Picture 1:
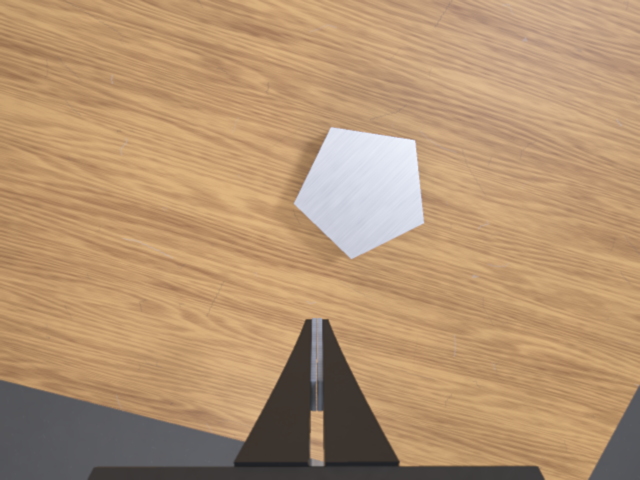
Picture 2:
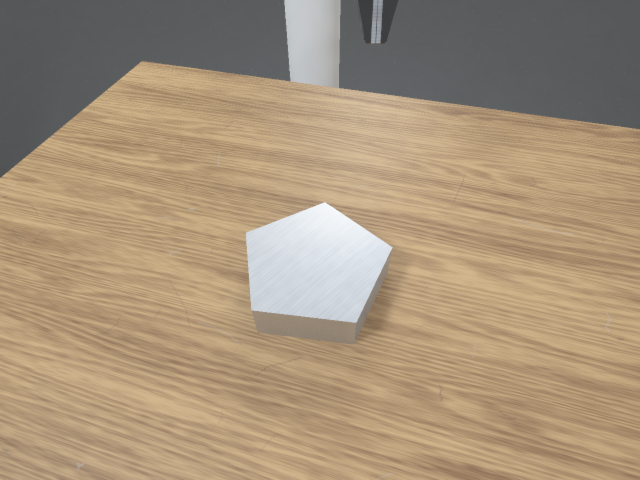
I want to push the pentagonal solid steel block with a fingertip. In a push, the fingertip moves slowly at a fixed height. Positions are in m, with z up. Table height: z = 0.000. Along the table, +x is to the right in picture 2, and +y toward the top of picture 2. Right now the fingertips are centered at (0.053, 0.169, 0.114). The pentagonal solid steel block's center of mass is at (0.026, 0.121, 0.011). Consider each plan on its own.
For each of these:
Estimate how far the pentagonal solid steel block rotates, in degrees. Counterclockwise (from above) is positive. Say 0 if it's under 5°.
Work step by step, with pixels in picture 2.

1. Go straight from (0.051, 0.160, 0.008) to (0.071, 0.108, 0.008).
Center of mass: (314, 271)
Path: (356, 222) to (398, 294)
Looking along the push, its line passes 0.037 m left of the center of mass.
Pushing on the left turns it clockwise.
Answer: -21

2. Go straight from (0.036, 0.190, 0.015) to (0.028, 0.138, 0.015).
Center of mass: (314, 271)
Path: (330, 182) to (319, 243)
The line of the push goes through the center of mass.
That leaves almost no lever to turn it.
Answer: 0

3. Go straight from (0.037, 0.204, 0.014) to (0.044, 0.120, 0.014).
Center of mass: (314, 271)
Path: (333, 168) to (349, 269)
Looking along the push, its line passes 0.019 m left of the center of mass.
Pushing on the left turns it clockwise.
Answer: -19

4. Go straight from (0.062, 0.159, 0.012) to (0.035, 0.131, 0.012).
Center of mass: (314, 271)
Path: (374, 219) to (330, 255)
Looking along the push, its line passes 0.001 m right of the center of mass.
That leaves almost no lever to turn it.
Answer: 0

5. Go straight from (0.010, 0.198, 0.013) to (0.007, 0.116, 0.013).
Center of mass: (314, 271)
Path: (293, 177) to (279, 277)
Looking along the push, its line passes 0.019 m right of the center of mass.
Pushing on the right turns it counterclockwise.
Answer: 32

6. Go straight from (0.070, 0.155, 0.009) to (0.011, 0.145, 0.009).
Center of mass: (314, 271)
Path: (388, 227) to (290, 241)
Looking along the push, its line passes 0.026 m right of the center of mass.
Pushing on the right turns it counterclockwise.
Answer: 38

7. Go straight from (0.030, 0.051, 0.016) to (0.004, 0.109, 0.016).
Center of mass: (314, 271)
Path: (323, 398) to (273, 285)
Looking along the push, its line passes 0.024 m left of the center of mass.
Pushing on the left turns it clockwise.
Answer: -27

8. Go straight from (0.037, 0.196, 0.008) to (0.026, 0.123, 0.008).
Center of mass: (314, 271)
Path: (332, 184) to (316, 272)
The line of the push goes through the center of mass.
That leaves almost no lever to turn it.
Answer: 0
